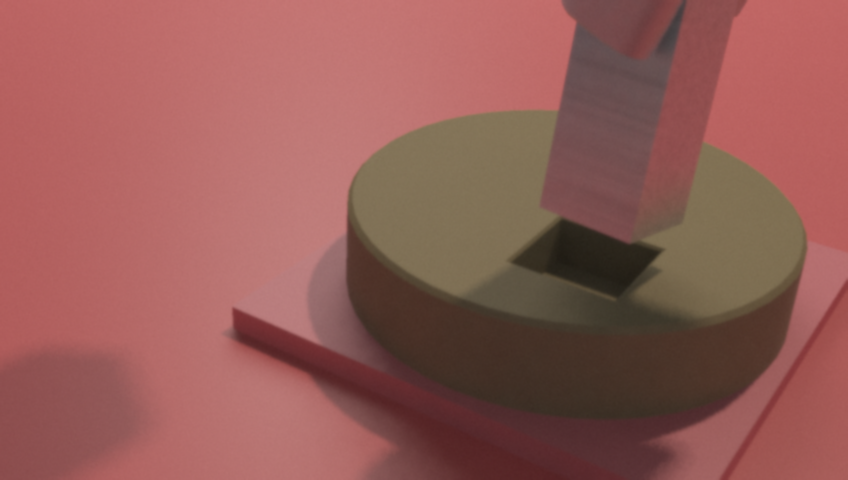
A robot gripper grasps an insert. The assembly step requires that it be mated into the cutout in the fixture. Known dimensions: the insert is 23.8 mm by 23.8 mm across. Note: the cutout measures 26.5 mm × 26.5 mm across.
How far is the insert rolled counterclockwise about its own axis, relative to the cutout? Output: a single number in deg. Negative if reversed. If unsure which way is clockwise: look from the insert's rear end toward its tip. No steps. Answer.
-8
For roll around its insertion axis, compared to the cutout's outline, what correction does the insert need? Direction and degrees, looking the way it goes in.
Counterclockwise 8°
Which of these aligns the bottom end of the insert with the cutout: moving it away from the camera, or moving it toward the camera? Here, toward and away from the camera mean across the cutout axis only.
away
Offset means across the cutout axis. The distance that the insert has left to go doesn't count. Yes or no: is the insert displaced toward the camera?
Yes
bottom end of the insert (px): x=611, y=215
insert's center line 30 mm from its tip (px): x=640, y=86
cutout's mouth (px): x=587, y=255
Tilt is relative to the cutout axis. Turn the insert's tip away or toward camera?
away
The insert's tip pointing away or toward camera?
toward
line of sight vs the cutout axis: 60 degrees
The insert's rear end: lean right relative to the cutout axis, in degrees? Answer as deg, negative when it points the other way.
4
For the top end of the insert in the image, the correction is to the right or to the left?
left
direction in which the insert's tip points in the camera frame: [-0.15, 0.92, 0.36]
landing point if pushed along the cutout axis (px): x=604, y=261
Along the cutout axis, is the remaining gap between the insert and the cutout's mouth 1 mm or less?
no
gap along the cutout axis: 12 mm
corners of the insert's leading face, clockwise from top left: x=539, y=207, x=594, y=190, x=682, y=223, x=630, y=243
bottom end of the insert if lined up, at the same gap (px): x=593, y=209
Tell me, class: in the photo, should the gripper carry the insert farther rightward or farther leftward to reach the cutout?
It should carry it farther leftward.
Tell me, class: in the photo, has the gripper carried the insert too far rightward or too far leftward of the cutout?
It has carried it too far rightward.
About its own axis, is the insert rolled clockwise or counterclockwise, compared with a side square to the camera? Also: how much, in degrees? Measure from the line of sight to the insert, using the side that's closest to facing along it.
clockwise, 27 degrees
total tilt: 11 degrees
